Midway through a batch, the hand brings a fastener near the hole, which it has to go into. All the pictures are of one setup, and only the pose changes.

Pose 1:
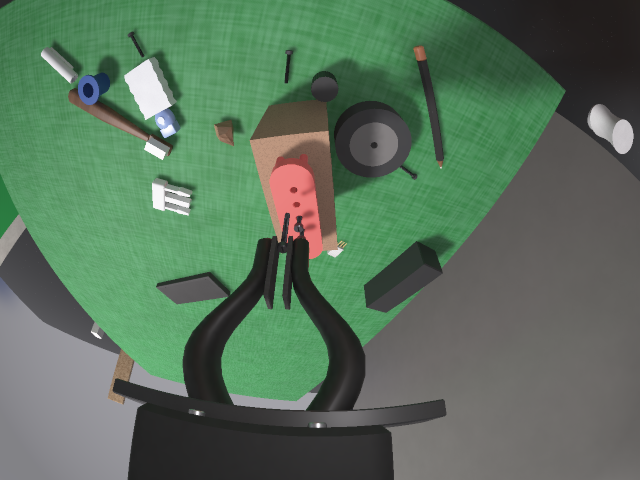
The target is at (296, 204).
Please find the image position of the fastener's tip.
(287, 214)
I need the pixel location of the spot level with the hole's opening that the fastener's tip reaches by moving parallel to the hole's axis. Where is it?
(289, 200)

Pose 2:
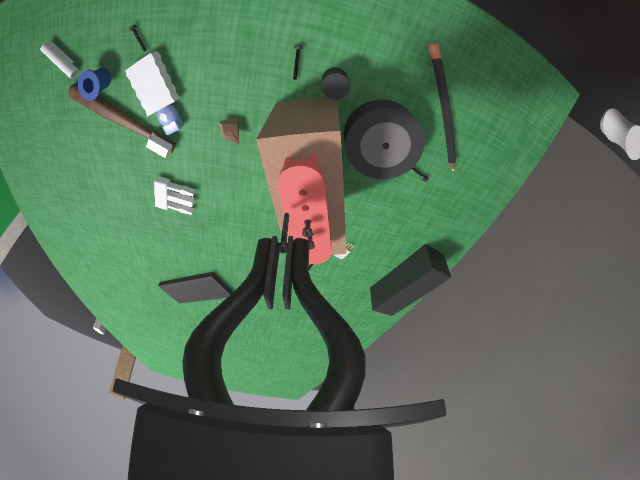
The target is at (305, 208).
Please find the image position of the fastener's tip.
(286, 214)
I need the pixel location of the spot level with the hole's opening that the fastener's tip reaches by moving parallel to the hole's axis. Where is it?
(287, 209)

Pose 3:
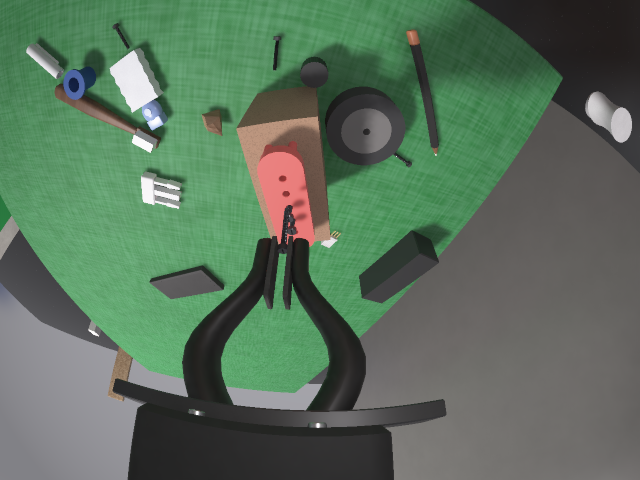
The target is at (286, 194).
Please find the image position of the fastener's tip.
(287, 209)
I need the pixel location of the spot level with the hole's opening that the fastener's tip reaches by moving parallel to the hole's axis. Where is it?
(288, 195)

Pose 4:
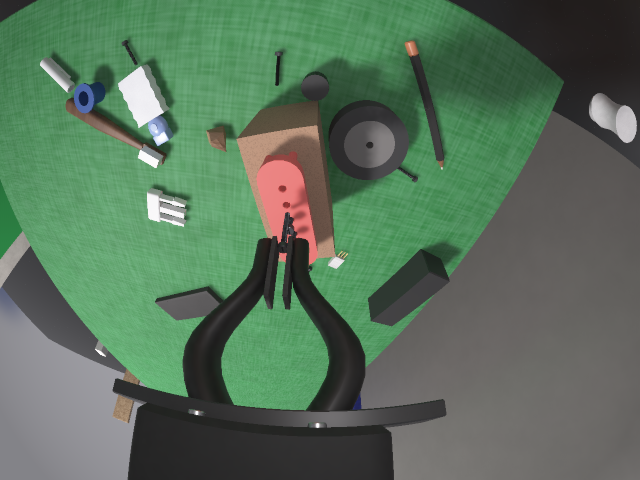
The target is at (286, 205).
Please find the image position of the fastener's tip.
(287, 213)
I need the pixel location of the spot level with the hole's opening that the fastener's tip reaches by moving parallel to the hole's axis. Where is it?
(288, 209)

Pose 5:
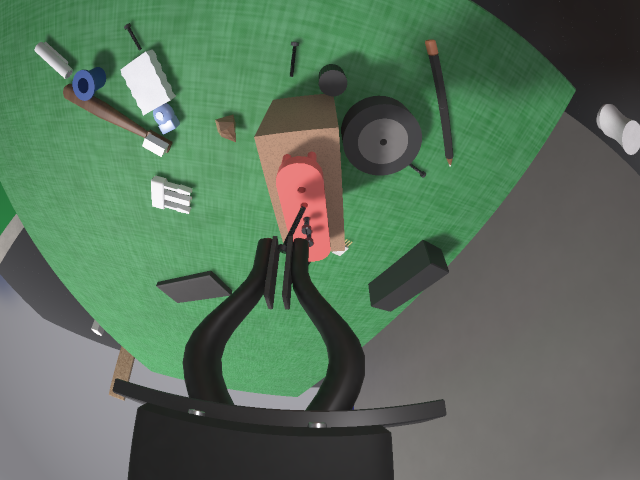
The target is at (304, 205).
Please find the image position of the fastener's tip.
(303, 207)
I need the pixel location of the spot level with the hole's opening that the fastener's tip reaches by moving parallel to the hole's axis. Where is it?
(304, 197)

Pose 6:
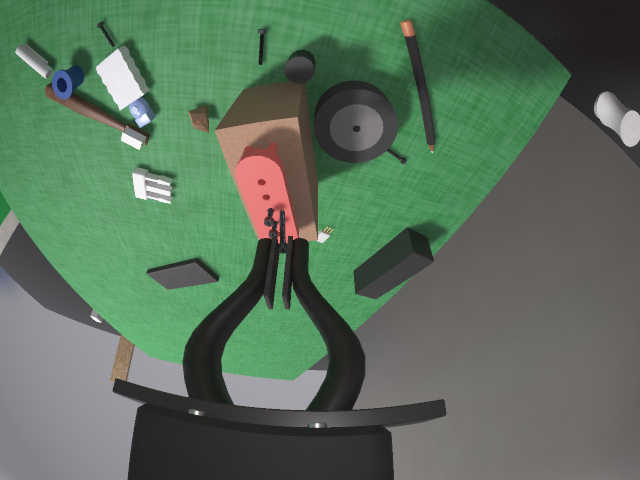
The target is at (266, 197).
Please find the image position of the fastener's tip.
(282, 211)
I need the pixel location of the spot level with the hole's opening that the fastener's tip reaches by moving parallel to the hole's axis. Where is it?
(283, 204)

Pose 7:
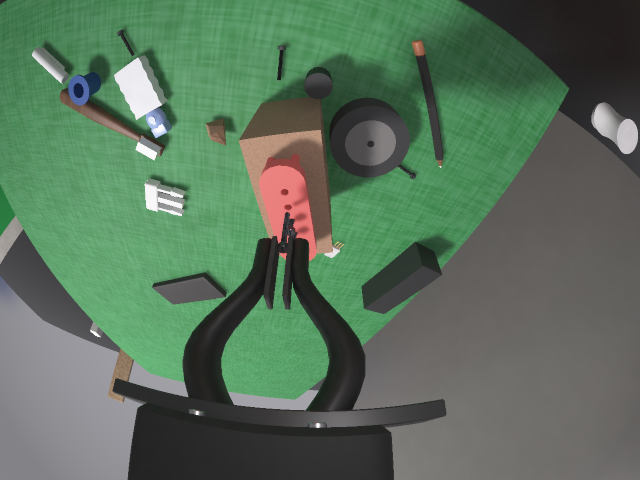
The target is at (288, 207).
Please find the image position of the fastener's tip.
(287, 213)
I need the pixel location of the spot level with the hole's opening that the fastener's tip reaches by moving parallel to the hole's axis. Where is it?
(288, 207)

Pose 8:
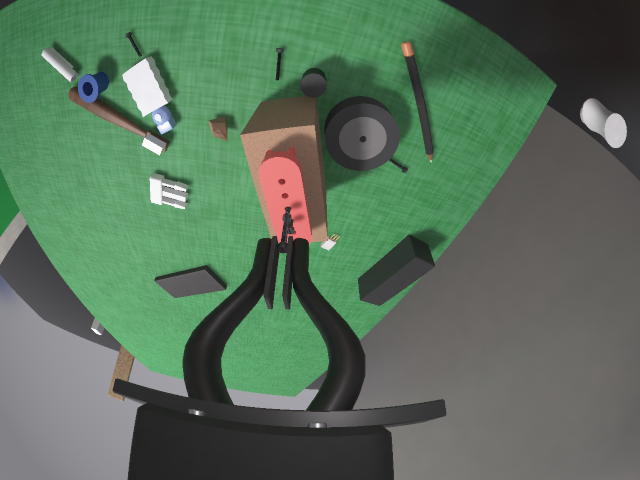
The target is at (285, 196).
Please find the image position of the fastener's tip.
(287, 213)
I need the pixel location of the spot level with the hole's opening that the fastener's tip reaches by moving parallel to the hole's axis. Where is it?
(290, 191)
